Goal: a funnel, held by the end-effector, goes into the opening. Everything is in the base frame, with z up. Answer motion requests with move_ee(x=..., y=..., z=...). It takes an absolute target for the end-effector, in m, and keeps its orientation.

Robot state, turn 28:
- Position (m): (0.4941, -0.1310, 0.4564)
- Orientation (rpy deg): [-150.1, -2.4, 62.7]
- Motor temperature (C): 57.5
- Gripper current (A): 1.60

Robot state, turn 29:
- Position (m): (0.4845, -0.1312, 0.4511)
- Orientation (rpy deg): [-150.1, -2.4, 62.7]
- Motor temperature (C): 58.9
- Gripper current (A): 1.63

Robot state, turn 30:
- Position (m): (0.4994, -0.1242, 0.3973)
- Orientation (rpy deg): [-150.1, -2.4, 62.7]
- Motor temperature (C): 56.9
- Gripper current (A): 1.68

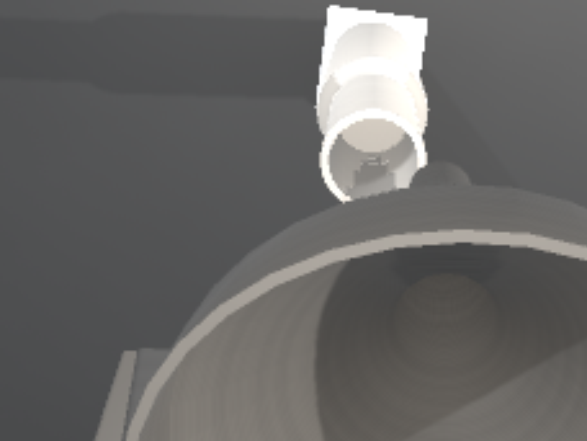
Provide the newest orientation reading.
[-150.1, -2.4, 62.7]
